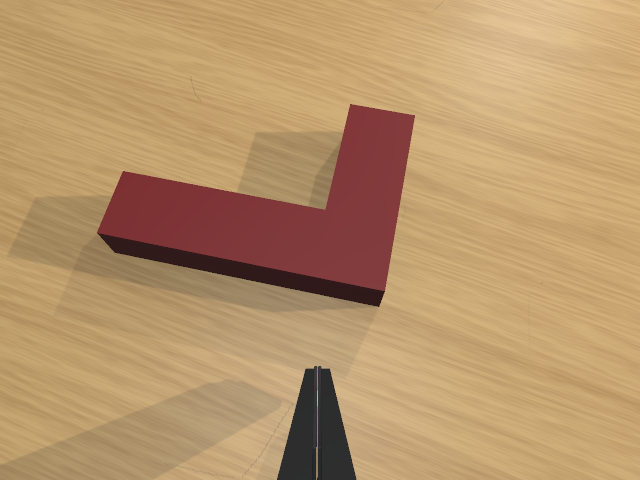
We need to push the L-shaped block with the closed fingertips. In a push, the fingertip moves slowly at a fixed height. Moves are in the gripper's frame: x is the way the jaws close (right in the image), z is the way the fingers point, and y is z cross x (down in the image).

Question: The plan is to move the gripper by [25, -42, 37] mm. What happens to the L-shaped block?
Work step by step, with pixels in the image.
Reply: The push goes from [317, 382] to [386, 224].
In the image, it goes mostly up.
The center of mass is at [290, 216].
The push's line passes right of the center of mass.
Pushing up, right of the center of mass, turns it counterclockwise.
Answer: It slides, and turns counterclockwise by about 25° (seen from above).
